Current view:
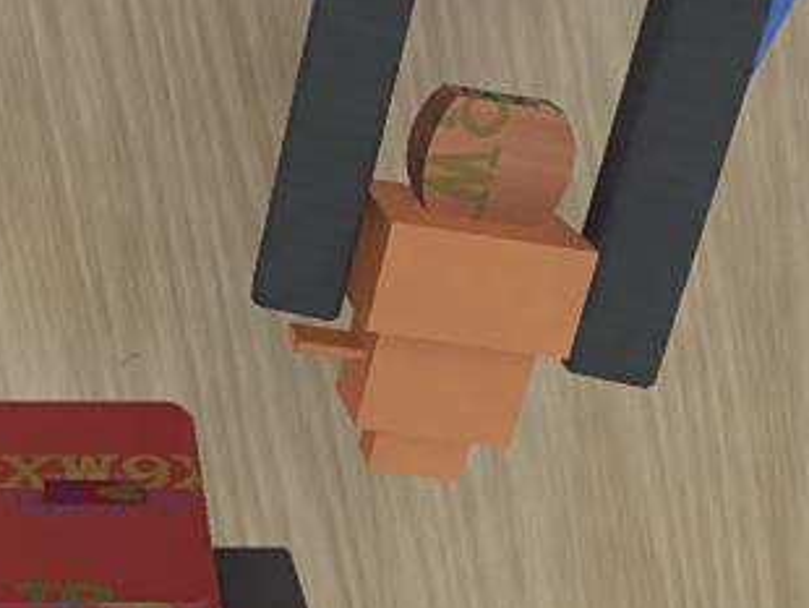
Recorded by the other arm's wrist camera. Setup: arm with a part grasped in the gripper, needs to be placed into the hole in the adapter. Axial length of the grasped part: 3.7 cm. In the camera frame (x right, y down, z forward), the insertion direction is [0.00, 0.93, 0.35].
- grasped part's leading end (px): (407, 465)
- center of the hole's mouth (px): (94, 488)
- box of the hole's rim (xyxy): [43, 475, 146, 503]
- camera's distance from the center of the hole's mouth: 14.9 cm
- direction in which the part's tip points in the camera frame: [-0.17, 0.94, 0.31]
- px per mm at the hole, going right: 10.4
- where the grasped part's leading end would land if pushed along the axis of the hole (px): (407, 474)
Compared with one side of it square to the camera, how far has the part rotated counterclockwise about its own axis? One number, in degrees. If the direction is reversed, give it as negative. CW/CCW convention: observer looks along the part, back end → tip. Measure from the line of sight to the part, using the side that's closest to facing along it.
+21
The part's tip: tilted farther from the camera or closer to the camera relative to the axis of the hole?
closer
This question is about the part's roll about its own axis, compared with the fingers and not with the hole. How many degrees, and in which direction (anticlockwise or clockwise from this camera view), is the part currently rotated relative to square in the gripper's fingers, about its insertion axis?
12°, anticlockwise
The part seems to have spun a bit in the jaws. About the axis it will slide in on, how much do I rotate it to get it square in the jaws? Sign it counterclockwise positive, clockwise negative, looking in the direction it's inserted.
-12°
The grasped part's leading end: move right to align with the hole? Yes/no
no
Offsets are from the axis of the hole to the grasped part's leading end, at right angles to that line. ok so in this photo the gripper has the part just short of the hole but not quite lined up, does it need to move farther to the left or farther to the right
farther to the left
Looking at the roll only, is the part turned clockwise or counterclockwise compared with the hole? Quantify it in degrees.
3° counterclockwise
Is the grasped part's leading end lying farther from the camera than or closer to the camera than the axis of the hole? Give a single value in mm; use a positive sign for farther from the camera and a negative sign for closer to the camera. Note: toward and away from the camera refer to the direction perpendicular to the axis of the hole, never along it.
+6.5
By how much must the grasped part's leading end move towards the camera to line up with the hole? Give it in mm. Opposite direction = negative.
+6.5
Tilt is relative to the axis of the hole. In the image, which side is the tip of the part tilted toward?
Left
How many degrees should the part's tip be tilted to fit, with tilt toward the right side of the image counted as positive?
9°
